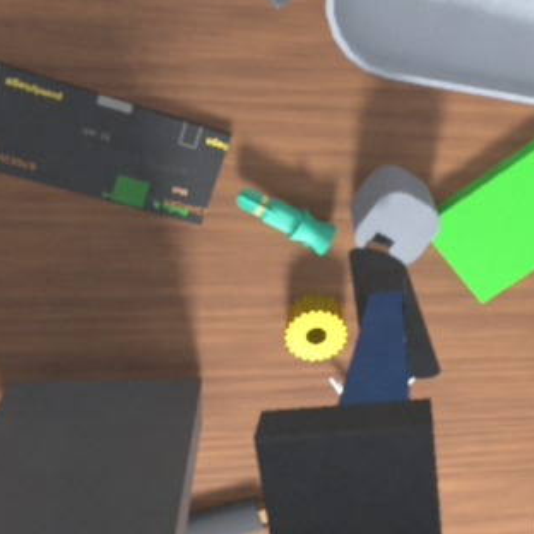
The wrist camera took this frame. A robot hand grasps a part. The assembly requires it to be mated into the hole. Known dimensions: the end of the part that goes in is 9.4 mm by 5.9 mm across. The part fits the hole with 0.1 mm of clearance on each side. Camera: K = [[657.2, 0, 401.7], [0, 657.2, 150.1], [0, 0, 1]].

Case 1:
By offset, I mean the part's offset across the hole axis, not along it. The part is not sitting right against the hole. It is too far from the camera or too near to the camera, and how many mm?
Too near to the camera, by 3.5 mm.
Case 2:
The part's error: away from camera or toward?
Toward the camera.
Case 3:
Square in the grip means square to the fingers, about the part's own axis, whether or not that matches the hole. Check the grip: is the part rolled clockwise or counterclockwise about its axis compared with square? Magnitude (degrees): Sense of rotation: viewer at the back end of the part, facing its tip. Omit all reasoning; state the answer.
27° clockwise
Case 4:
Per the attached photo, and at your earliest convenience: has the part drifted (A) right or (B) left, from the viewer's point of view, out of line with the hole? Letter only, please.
B
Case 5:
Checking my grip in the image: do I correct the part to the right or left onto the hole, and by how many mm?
Right, 3.7 mm
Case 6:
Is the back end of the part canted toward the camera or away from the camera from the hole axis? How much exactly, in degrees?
9° toward
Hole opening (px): [382, 241]
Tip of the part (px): [375, 248]
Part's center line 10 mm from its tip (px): [377, 258]
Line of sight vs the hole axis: 32°
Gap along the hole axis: 9.5 mm
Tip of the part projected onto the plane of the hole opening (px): [372, 237]
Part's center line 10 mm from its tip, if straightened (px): [377, 262]
